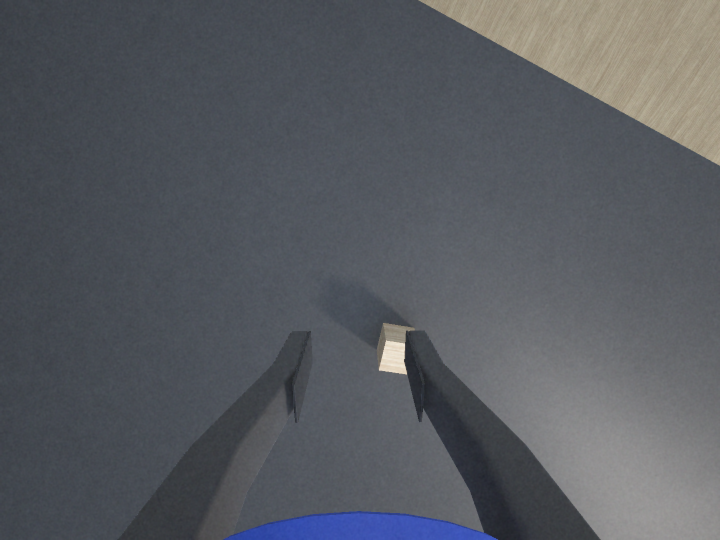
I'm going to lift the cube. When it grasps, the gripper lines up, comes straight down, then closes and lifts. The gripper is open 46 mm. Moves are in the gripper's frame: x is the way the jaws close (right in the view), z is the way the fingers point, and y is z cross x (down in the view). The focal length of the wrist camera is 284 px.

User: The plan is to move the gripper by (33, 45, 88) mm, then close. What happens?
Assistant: It's held firmly, and lifts cleanly.

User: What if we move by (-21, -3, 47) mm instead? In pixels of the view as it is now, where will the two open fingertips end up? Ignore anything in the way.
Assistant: (290, 300) and (361, 300)

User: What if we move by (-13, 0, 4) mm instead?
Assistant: (288, 341) and (378, 341)

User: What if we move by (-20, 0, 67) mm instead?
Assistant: (298, 293) and (362, 292)

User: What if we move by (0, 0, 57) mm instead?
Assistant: (324, 299) and (391, 298)

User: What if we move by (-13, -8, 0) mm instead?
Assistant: (284, 331) and (379, 331)

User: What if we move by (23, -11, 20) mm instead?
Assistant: (357, 309) and (441, 309)

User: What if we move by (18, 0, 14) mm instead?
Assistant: (348, 331) and (433, 331)

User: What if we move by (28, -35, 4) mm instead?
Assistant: (368, 277) and (466, 277)
